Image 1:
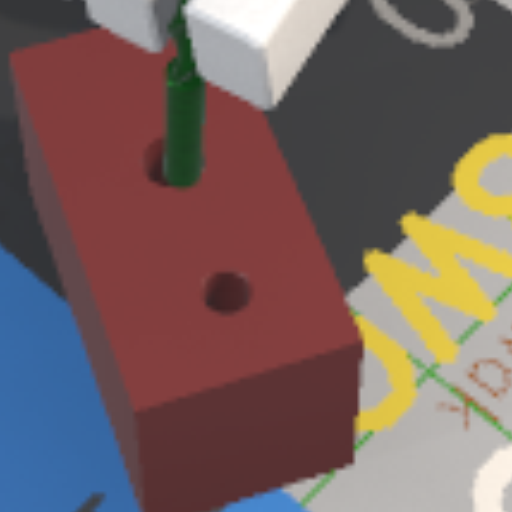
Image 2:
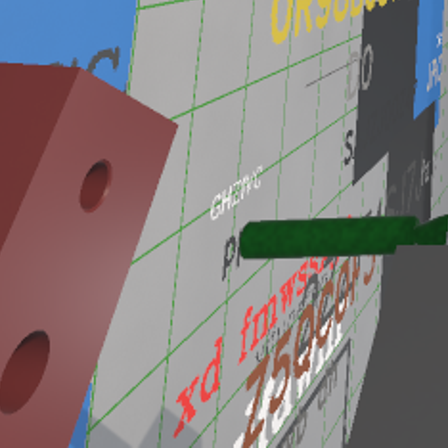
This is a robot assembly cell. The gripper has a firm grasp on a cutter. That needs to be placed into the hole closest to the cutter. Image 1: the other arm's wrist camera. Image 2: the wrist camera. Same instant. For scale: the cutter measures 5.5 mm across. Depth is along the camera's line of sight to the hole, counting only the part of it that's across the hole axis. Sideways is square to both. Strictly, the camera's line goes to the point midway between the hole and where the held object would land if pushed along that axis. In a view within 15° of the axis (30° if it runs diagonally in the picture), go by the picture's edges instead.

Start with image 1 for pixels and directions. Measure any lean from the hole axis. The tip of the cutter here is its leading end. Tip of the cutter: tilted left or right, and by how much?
Left by 2°
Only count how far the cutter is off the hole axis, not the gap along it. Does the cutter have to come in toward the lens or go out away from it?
in
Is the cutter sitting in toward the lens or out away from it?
out
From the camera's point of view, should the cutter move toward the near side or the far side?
Toward the near side.
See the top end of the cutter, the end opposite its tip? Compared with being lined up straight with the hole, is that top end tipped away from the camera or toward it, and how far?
Toward the camera, 6 degrees.
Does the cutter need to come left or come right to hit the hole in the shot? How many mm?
Right, 5.7 mm
